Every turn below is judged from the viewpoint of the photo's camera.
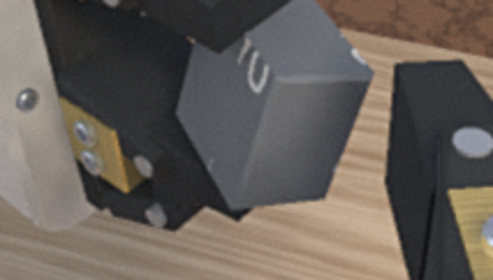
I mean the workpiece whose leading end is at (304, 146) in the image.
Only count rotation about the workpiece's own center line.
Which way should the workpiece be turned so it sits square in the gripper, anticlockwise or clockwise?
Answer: Anticlockwise
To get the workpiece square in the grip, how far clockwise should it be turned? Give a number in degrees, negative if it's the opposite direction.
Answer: -20
